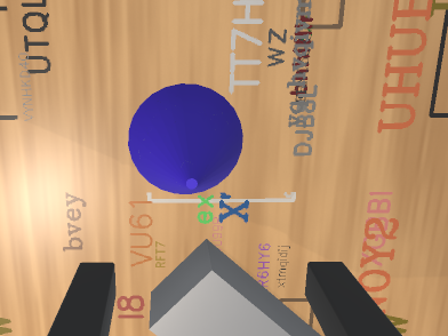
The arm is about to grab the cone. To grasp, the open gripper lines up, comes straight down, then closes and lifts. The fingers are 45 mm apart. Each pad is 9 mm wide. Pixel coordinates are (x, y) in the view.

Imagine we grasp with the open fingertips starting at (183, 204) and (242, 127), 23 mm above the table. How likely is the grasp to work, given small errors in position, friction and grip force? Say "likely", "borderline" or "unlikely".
borderline
